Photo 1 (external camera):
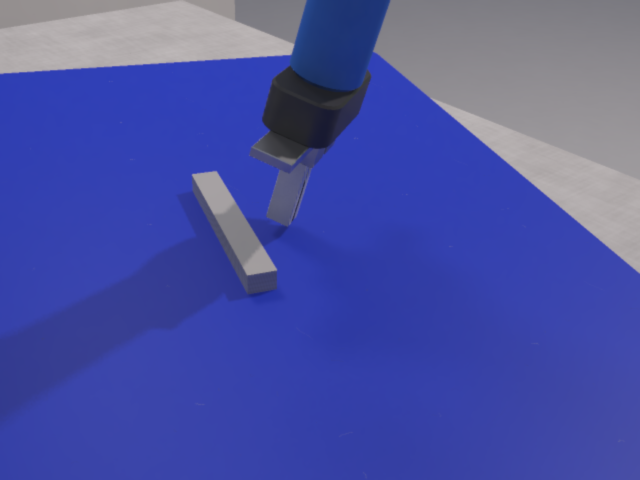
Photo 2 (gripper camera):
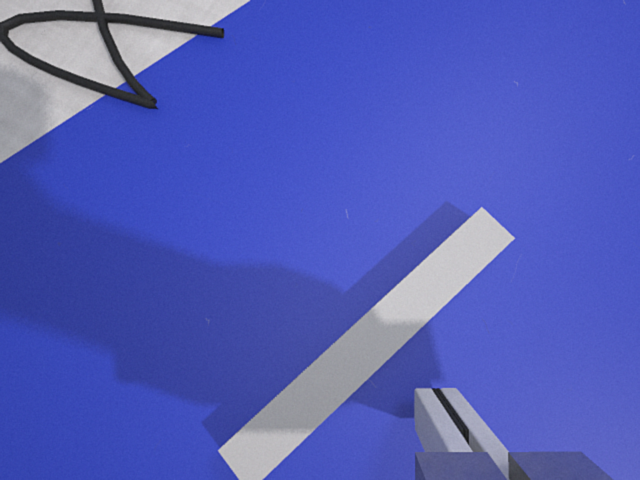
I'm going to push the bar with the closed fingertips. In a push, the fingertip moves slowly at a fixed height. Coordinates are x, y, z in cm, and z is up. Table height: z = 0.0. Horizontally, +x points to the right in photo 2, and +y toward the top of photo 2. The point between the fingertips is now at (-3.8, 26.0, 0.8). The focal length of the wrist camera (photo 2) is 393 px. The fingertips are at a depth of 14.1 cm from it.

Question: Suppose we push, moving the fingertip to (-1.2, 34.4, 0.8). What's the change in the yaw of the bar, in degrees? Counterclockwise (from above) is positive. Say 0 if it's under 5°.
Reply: 15

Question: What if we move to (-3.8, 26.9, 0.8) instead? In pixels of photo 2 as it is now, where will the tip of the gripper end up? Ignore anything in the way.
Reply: (434, 384)
